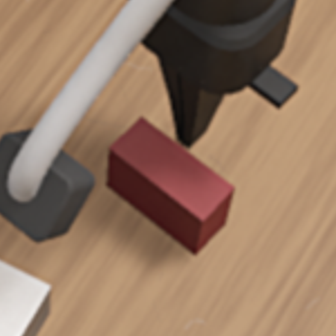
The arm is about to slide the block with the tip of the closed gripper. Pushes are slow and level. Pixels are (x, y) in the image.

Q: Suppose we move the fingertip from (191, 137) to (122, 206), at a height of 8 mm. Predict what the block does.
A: It slides, and turns counterclockwise by about 60° (seen from above).
